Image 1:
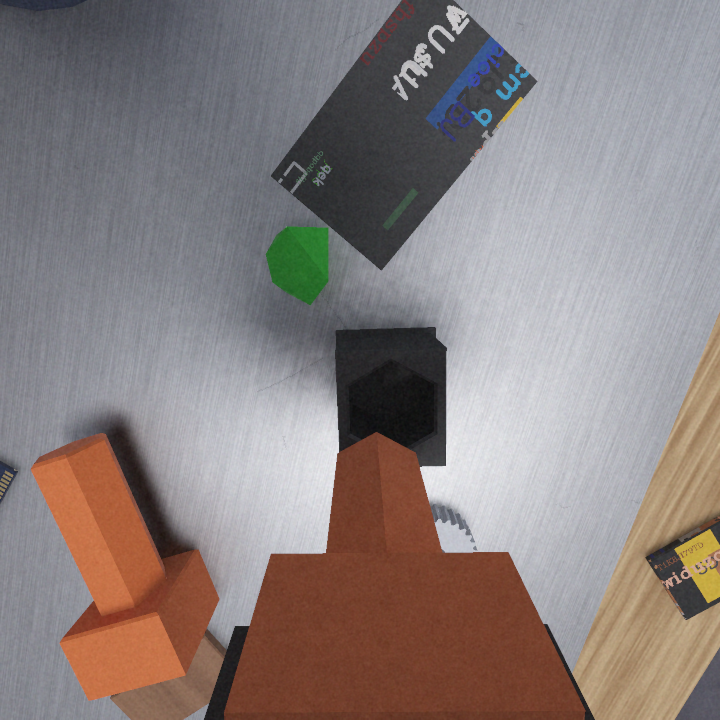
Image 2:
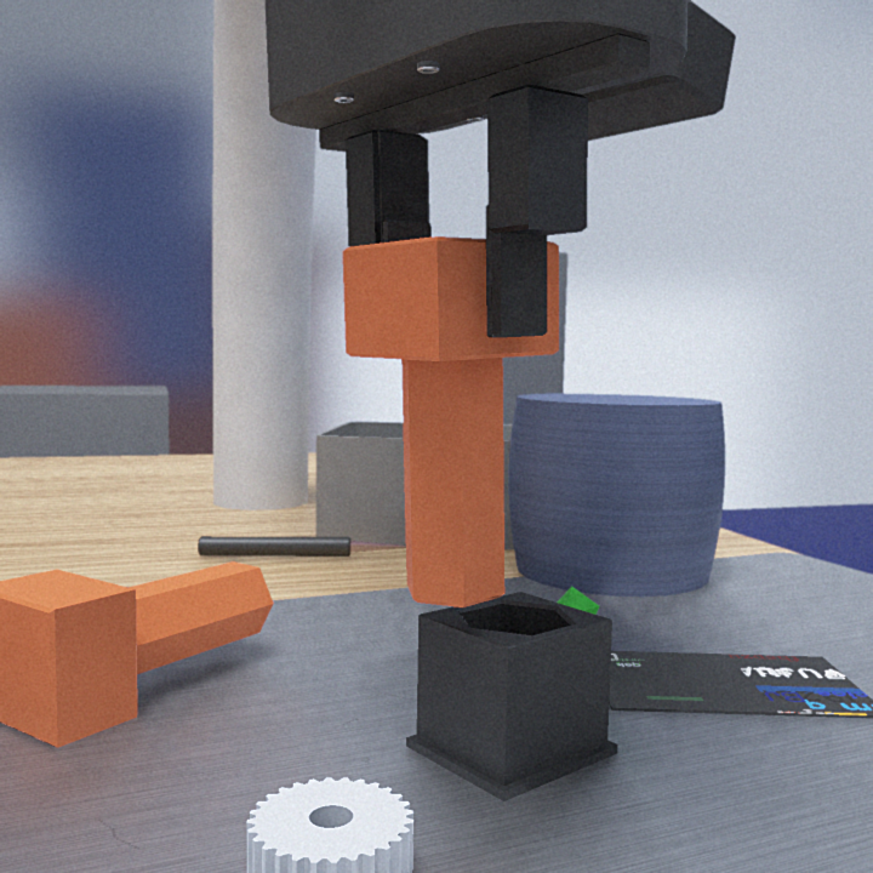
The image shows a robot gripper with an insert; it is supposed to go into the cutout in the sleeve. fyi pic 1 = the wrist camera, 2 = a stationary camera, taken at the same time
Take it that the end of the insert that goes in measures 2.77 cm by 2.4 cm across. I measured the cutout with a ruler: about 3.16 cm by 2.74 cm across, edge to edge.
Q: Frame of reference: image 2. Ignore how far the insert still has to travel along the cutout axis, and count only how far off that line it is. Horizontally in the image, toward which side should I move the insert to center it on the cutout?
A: The right.

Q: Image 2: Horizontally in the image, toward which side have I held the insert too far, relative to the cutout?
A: The left.

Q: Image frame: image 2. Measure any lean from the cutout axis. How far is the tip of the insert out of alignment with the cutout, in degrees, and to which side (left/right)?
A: 2.0 degrees, right

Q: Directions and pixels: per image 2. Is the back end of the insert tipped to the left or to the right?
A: left

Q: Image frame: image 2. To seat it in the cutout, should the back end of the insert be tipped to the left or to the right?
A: right

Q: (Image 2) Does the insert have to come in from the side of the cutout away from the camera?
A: No

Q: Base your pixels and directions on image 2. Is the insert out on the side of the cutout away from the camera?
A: No

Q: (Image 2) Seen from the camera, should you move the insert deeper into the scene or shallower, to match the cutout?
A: Deeper

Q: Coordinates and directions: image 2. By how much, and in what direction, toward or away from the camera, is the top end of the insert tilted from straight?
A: 2.5° toward the camera
